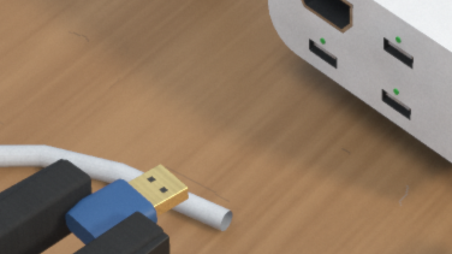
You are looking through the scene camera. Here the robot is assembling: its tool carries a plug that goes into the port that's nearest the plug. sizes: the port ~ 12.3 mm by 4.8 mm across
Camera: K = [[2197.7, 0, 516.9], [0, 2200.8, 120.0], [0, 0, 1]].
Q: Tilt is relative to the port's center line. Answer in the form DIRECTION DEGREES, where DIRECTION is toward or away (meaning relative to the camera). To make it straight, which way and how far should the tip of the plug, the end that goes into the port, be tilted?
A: away 2

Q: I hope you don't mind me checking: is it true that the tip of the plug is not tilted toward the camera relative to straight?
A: No

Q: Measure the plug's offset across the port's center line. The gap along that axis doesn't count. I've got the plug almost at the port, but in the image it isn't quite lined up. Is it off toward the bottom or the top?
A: top

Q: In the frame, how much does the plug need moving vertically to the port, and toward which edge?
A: 2.4 mm, toward the bottom edge

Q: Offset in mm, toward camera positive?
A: 2.8 mm

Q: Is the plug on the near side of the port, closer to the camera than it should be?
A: Yes

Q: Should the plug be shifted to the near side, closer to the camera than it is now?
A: No

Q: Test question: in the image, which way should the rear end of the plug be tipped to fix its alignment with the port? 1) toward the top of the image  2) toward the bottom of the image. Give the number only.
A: 2
